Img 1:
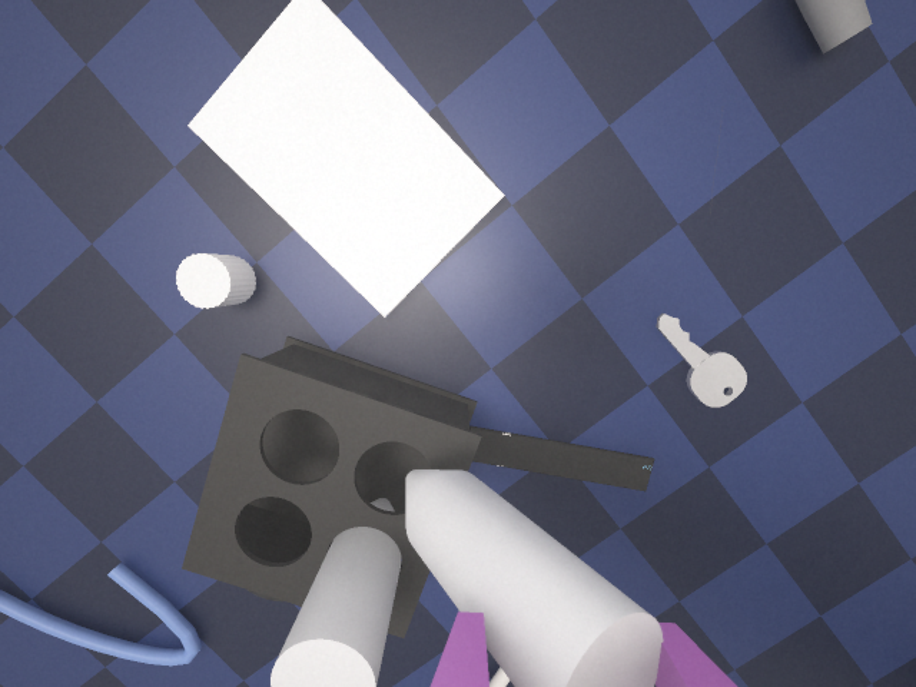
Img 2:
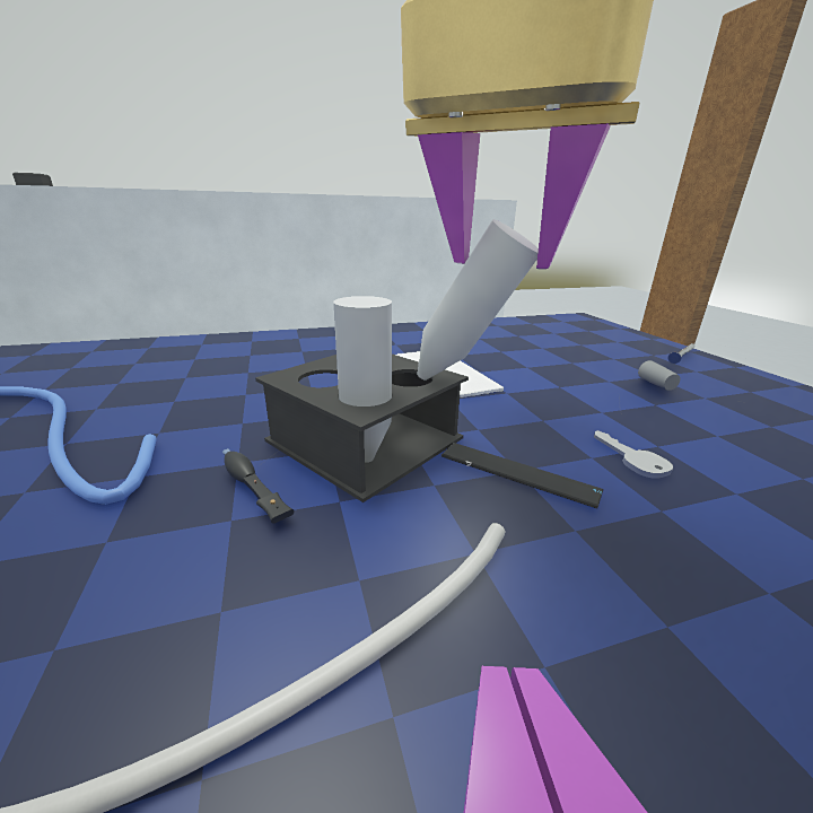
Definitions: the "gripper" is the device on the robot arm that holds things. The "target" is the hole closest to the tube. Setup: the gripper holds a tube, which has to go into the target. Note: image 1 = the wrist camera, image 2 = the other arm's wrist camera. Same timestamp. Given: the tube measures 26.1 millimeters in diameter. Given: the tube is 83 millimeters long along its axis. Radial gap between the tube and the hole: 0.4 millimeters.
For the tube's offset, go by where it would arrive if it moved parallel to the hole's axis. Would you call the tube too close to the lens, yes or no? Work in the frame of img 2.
Yes

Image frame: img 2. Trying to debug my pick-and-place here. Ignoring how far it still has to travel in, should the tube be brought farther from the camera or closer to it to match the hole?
Farther

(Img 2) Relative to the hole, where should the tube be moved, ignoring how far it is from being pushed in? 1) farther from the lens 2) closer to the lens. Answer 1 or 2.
1

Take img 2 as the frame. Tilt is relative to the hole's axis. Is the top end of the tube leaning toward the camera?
Yes

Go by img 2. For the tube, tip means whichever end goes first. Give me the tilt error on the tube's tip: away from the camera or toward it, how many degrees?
Away from the camera, 11.7°

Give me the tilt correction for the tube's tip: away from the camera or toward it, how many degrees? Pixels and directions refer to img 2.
Toward the camera, 11.7°

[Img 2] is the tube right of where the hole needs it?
yes

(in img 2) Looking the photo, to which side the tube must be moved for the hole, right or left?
Left

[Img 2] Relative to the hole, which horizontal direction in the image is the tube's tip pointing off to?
Left
